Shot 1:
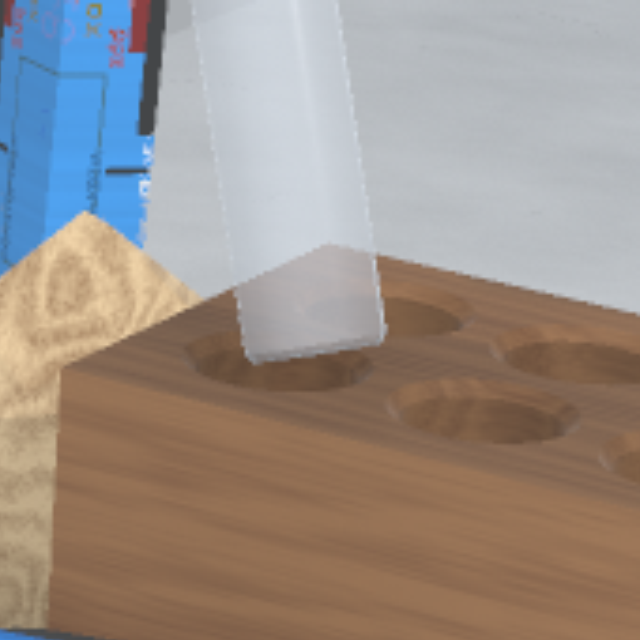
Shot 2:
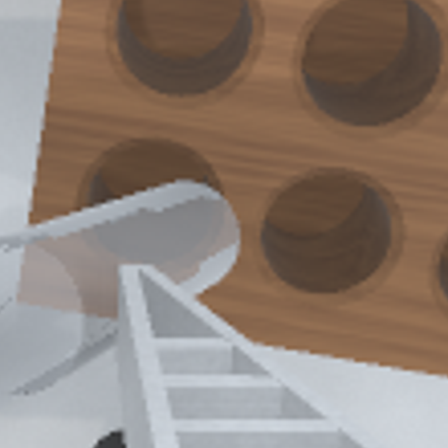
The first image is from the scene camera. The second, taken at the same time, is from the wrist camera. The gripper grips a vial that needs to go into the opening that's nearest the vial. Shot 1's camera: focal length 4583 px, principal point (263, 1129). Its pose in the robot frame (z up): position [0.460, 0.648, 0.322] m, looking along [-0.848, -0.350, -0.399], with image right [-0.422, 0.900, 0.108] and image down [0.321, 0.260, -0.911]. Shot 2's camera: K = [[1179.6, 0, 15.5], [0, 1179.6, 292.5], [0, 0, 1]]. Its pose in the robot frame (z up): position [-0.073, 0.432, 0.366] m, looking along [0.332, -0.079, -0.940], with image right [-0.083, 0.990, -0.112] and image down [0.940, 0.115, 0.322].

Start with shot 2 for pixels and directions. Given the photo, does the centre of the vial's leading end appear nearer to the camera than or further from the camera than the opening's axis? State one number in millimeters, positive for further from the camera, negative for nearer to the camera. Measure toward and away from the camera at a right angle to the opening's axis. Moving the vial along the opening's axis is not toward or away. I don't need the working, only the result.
+3.2
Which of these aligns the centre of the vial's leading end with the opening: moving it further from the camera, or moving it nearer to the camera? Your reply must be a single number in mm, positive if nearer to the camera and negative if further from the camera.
+3.2
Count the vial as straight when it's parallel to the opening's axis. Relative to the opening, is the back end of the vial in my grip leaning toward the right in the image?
No
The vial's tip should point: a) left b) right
a
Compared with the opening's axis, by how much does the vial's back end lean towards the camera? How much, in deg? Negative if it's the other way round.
+12
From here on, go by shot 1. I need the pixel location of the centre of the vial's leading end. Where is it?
(317, 353)
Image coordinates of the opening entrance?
(277, 360)
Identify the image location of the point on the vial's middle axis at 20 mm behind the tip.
(291, 180)
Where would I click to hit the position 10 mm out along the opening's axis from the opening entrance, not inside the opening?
(284, 278)
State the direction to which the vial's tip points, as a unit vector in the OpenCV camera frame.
[0.15, 0.97, 0.18]
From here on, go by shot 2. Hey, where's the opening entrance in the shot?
(149, 208)
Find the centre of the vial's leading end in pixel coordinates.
(187, 235)
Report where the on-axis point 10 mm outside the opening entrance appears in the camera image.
(148, 231)
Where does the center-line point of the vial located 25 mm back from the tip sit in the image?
(132, 260)
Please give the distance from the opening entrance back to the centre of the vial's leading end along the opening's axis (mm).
2.9
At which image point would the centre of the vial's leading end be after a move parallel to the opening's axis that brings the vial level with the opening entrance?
(187, 229)
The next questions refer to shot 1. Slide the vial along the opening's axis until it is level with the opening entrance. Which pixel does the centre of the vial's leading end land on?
(315, 376)
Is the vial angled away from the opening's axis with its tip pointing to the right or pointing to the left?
right
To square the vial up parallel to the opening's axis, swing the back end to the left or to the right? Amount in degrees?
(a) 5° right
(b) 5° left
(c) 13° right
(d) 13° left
c
